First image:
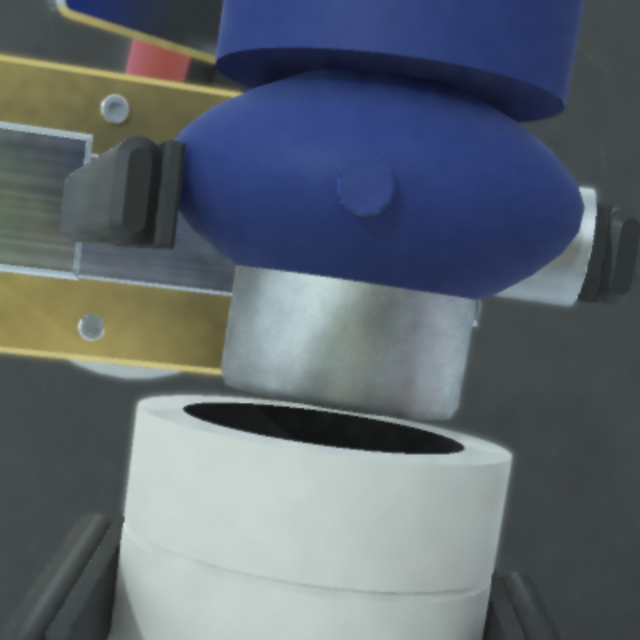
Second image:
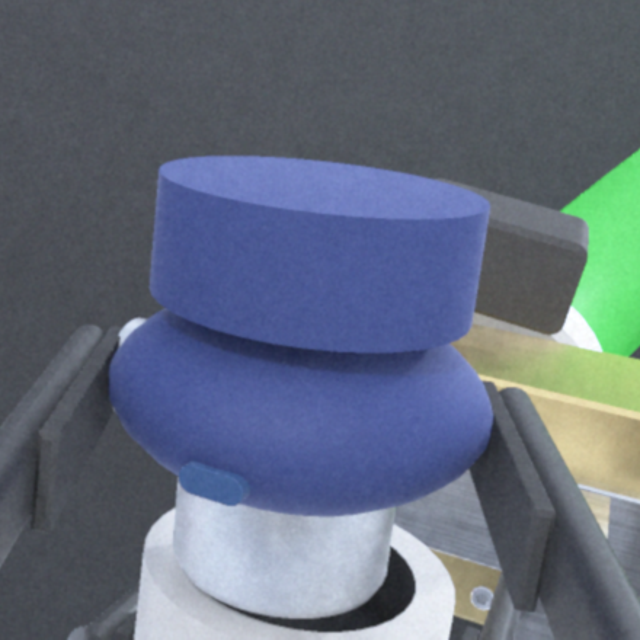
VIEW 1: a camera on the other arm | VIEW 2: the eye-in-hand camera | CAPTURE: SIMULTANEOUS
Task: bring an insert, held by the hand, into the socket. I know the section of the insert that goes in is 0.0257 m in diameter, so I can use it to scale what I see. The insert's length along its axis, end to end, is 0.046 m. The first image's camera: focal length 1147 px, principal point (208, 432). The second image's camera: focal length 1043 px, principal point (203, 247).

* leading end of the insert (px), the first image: (336, 398)
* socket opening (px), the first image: (322, 426)
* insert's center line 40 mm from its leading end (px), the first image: (398, 17)
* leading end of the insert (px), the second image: (277, 559)
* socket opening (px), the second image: (298, 562)
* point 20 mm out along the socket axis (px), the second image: (319, 413)
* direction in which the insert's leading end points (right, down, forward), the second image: [-0.09, 0.97, 0.23]
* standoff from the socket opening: 0.26 cm
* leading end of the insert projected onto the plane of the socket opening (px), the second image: (275, 578)
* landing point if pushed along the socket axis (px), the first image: (333, 421)

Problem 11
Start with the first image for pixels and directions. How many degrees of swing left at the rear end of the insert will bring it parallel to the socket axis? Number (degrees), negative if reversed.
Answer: 1

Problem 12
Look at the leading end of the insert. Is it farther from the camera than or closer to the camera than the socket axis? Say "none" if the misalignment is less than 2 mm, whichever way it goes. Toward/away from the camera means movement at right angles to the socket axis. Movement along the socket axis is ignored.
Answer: farther

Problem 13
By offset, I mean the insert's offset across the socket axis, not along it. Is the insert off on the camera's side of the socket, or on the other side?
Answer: the other side
